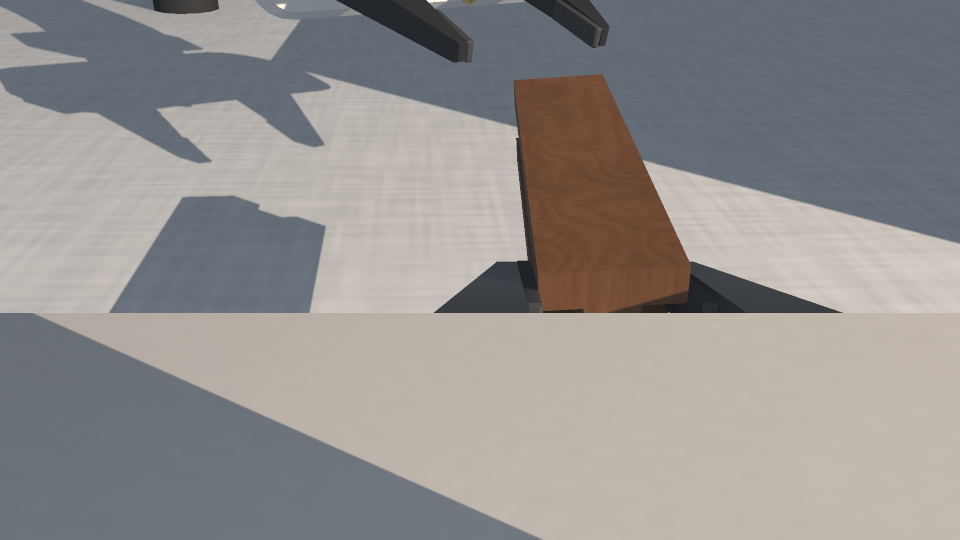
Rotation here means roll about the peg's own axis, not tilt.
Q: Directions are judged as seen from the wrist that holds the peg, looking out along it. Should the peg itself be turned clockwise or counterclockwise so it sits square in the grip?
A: clockwise

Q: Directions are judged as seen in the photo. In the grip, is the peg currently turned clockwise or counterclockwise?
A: counterclockwise
